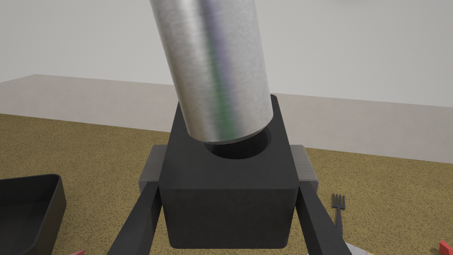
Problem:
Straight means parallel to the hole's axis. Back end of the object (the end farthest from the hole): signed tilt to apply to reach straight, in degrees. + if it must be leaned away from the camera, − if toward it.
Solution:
-11°
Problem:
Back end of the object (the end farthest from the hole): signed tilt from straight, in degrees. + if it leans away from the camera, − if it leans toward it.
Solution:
11°
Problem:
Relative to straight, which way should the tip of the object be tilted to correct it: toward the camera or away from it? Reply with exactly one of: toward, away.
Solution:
away
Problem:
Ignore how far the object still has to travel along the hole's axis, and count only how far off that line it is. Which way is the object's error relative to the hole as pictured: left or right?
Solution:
Left
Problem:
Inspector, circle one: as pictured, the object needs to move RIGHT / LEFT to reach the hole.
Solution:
Right
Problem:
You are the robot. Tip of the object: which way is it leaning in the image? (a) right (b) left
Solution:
a
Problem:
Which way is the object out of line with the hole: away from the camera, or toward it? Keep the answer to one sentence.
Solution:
It is out of line toward the camera.
